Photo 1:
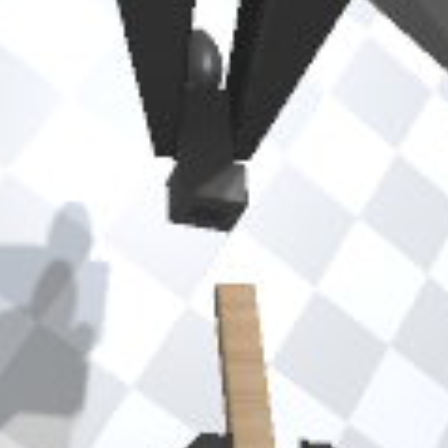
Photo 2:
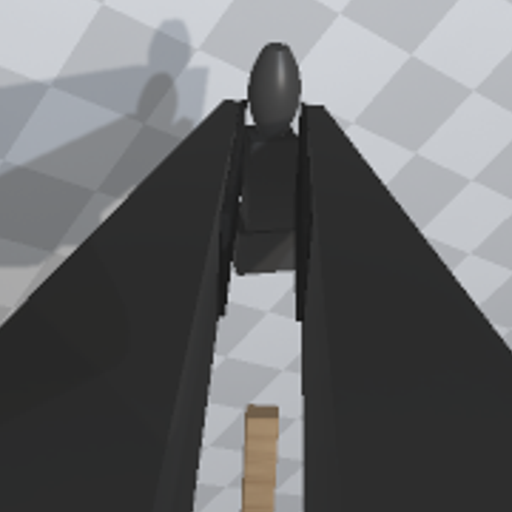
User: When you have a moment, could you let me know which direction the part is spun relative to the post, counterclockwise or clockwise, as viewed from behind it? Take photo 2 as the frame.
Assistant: Counterclockwise

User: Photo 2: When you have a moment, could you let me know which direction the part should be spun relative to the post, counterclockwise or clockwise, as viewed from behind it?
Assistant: Clockwise

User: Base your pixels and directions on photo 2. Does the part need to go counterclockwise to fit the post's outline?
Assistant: No

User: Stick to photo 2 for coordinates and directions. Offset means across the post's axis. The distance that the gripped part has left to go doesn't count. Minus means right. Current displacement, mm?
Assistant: 1 mm

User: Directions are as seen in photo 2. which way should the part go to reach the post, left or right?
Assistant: right

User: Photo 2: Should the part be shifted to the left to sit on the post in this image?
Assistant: No

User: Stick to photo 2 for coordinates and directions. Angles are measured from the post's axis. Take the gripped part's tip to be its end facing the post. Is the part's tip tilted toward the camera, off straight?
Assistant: No.

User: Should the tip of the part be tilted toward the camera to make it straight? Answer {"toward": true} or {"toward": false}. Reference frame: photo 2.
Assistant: {"toward": true}

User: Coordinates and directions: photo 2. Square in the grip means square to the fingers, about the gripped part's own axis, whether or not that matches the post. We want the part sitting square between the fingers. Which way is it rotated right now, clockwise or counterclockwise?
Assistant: Right now it's rotated counterclockwise, by 14°.

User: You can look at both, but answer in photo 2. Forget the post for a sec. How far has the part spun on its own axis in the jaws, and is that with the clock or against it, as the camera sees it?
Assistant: 14 degrees against the clock

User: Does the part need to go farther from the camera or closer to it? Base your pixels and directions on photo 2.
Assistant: Closer to the camera, by 10 mm.
